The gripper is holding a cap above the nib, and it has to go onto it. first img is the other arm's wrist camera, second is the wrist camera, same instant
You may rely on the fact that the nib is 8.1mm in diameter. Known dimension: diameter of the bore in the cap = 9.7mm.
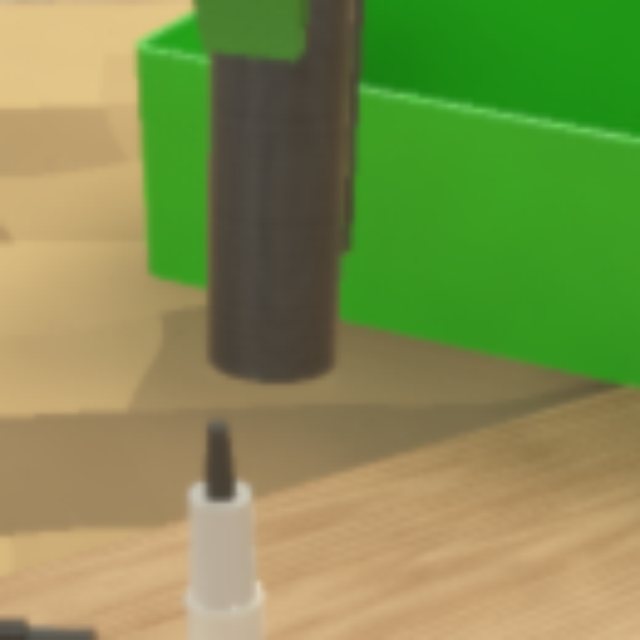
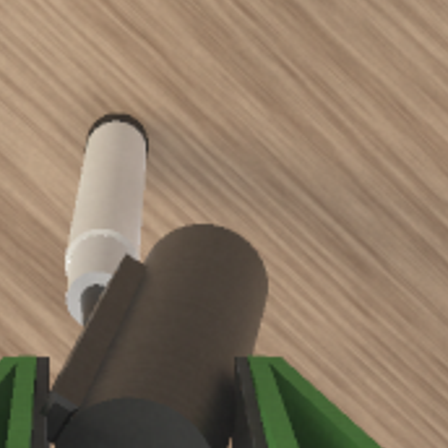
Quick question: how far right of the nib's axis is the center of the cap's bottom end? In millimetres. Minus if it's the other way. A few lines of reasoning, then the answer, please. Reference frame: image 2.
Leading end at (204, 284), nib at (93, 325)
Gap along the axis ≈ 15.7 mm
Pushed straight on, it lands at (202, 241)
Its miss has a component of 104.6 px right
Scale that way ≈ 8.7 px/mm
Offset = 104.6 / 8.7 = 12.0 mm
So: 12.0
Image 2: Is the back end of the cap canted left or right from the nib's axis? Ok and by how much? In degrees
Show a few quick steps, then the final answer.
Leading end at (204, 284)
30 mm back along its center line: (167, 384)
If it were straight, that would be at (208, 388)
The difference has a component of 41.1 px left
At about 11.01 px/mm, that's 41.1 / 11.01 = 3.7 mm
Its back end leans asin(3.7 / 30) = 7° that way, so its leading end points right
So: Left, 7°
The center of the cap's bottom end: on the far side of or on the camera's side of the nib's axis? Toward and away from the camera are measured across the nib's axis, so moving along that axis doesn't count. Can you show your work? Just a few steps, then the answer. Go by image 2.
Image 2: leading end at (204, 284), nib at (93, 325)
Image 1: leading end at (271, 361), nib at (217, 425)
Let g be the gap along the axis, d the offset away from image 2's camera, and s the offset to the right in image 2
s ≈ 12.0 mm
In image 2 it looks -5.9 mm out along the axis: 0.34 g + 0.94 d - 0.08 s = -5.9
In image 1 it looks 6.5 mm out along the axis: 0.88 g + 0.17 d - 0.45 s = 6.5
Solving: g = 15.6 mm, d = -10.9 mm
So: Camera's side
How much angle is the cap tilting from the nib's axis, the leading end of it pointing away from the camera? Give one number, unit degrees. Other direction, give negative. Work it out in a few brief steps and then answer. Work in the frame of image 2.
Leading end at (204, 284)
30 mm back along its center line: (167, 384)
If it were straight, that would be at (208, 388)
The difference has a component of 1.0 px towards the camera
At about 10.23 px/mm, that's 1.0 / 10.23 = 0.1 mm
Its back end leans asin(0.1 / 30) = 0° that way
So: 0
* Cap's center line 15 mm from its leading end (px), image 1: (275, 218)
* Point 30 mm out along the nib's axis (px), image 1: (208, 173)
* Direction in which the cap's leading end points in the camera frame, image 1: [-0.07, 0.87, 0.49]
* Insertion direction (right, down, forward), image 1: [-0.04, 0.80, 0.59]
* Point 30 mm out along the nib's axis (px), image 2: (80, 425)
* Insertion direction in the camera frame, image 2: [0.05, -0.36, 0.93]
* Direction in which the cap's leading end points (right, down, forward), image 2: [0.17, -0.35, 0.92]
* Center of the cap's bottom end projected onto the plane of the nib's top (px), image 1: (273, 491)
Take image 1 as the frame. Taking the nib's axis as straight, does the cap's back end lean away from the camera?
Yes
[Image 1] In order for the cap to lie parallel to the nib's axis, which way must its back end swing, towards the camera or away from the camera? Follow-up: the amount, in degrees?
Towards, 7°
